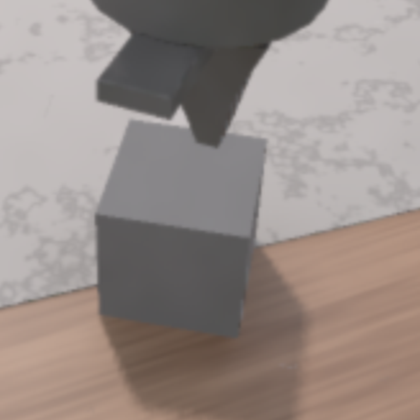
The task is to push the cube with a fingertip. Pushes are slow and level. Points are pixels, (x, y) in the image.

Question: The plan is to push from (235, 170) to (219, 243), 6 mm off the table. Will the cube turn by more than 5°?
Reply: Yes.
